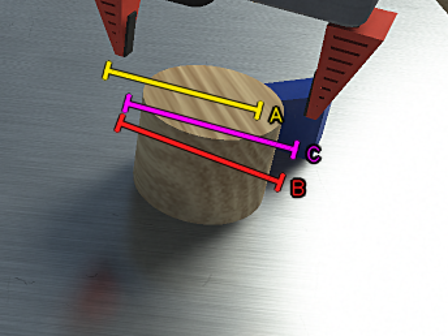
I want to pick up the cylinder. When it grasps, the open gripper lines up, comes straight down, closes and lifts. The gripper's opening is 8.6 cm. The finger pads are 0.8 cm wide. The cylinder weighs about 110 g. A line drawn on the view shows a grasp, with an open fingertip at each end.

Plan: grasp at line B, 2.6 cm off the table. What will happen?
It's held firmly, and lifts cleanly.
